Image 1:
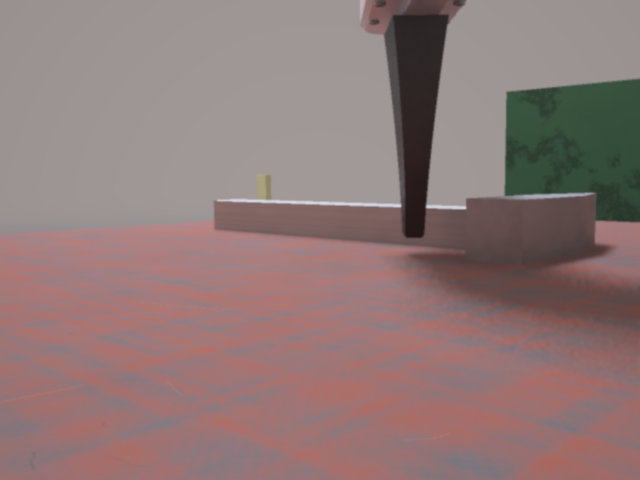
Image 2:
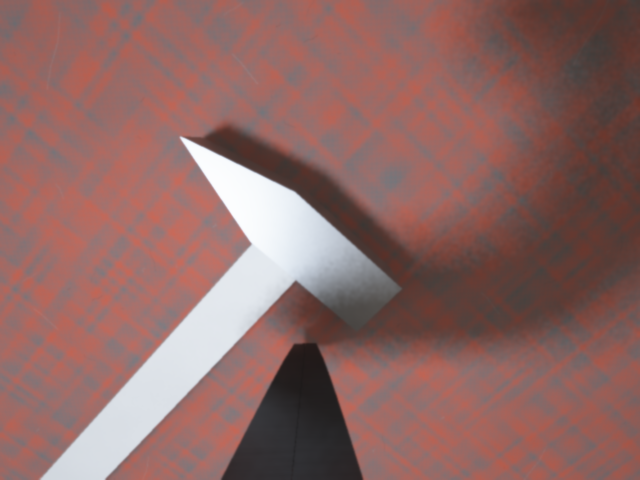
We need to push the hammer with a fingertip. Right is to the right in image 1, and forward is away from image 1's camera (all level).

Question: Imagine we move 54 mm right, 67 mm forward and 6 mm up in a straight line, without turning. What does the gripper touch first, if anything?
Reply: The hammer
